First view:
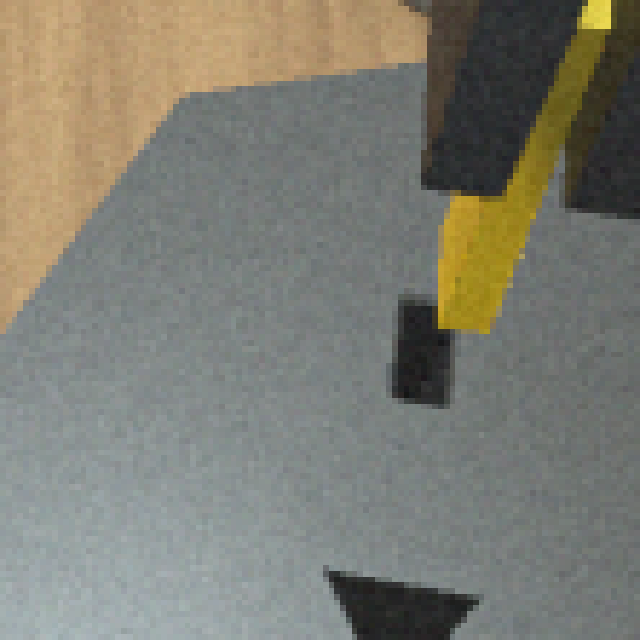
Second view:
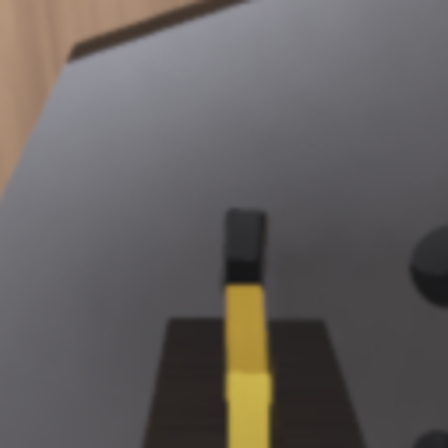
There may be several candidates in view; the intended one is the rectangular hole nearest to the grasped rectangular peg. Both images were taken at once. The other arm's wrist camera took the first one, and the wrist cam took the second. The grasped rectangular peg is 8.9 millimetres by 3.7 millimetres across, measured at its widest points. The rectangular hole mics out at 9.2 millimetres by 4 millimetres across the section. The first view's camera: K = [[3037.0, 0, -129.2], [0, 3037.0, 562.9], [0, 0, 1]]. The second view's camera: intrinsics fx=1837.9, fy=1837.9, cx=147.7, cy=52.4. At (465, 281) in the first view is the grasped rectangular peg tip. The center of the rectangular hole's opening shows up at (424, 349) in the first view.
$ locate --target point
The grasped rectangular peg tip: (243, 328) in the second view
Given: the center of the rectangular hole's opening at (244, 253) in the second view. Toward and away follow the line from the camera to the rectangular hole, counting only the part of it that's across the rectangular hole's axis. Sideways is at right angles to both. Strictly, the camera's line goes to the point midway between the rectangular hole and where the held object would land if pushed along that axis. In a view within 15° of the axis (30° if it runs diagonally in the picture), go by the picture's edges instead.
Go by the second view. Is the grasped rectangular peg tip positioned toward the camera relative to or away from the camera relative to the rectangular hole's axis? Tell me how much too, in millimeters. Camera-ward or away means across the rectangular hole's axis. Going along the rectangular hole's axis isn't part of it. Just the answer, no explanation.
Away, 4.0 mm
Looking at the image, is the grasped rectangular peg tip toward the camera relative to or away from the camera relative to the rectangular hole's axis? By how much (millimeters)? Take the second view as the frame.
Away, 4.0 mm
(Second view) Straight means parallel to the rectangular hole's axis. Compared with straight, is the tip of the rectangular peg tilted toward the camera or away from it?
The tip is tilted 2° away from the camera.
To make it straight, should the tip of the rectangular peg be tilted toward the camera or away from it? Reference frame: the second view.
The tip should be tilted 2° toward the camera.
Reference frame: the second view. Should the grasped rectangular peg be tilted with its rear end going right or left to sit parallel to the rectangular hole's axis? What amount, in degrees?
0°
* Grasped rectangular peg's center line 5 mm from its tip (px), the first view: (481, 237)
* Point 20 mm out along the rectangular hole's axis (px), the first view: (488, 190)
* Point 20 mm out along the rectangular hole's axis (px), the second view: (247, 306)
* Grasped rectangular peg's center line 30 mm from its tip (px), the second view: (247, 418)
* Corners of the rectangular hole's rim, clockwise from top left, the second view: (229, 212), (265, 214), (259, 294), (224, 292)
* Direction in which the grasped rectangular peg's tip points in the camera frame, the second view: [0.04, -0.11, 0.99]
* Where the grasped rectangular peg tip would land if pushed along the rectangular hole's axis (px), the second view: (241, 288)
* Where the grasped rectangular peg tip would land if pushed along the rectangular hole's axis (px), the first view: (419, 392)
